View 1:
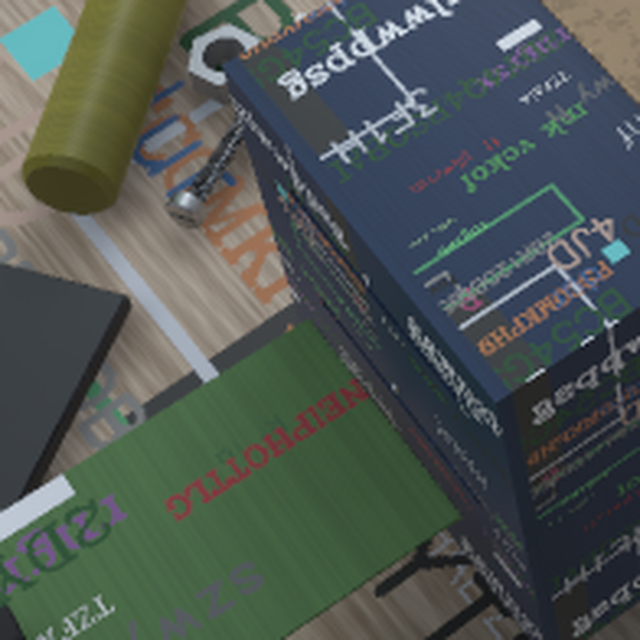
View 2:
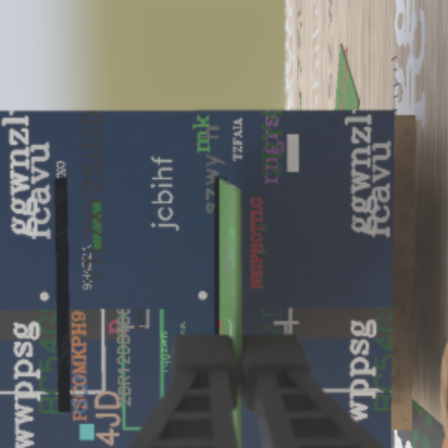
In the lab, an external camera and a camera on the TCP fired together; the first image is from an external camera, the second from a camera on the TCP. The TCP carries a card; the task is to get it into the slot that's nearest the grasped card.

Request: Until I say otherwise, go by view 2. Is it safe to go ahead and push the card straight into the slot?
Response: Not yet. Move the card 0.8 mm toward the bottom of the picture. Then slide it straight in.
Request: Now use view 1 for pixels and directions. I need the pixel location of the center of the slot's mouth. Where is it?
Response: (399, 399)
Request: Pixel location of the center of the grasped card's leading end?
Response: (383, 414)
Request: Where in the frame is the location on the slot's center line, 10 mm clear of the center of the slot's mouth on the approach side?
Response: (355, 428)
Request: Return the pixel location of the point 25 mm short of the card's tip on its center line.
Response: (271, 488)
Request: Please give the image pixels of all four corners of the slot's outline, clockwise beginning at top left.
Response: (321, 297), (480, 501), (482, 509), (323, 305)
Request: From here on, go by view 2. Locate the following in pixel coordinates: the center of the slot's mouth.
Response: (220, 295)
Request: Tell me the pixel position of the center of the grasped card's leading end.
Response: (221, 294)
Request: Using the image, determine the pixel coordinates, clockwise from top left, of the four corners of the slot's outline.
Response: (214, 176), (226, 176), (227, 411), (214, 411)
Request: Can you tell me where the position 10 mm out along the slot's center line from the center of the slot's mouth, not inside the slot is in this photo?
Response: (222, 300)
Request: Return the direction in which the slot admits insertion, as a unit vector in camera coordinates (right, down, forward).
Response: [-0.01, -0.08, 1.00]
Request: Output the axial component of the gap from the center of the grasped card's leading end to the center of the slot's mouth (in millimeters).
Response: 4.0 mm
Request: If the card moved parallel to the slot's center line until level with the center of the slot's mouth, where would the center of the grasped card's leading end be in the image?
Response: (220, 291)
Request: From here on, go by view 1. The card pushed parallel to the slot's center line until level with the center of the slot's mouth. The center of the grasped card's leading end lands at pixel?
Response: (401, 402)
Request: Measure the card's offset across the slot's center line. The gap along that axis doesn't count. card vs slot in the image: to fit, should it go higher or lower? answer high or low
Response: high
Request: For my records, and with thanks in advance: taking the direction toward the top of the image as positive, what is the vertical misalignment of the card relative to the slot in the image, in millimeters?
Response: -0.7 mm
